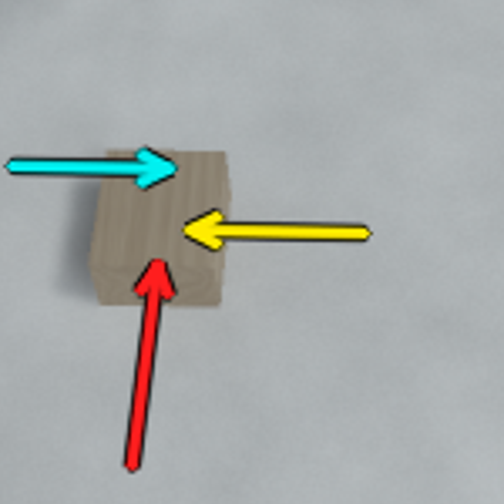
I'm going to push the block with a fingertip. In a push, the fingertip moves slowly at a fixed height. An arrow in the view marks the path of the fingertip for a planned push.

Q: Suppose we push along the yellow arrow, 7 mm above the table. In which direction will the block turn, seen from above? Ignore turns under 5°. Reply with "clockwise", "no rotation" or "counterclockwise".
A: no rotation
